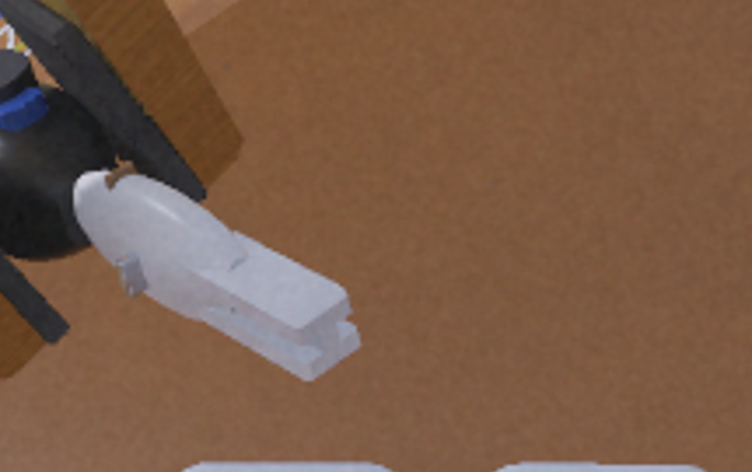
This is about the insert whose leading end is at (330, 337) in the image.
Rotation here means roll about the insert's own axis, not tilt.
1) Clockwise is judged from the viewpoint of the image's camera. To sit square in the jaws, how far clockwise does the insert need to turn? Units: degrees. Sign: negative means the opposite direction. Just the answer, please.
-18
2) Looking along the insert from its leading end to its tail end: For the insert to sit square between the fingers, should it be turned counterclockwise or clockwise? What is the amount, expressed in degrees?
18 degrees counterclockwise
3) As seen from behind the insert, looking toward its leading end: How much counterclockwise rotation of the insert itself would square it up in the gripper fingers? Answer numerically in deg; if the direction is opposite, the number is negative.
-18
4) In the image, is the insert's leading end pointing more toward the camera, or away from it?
Toward
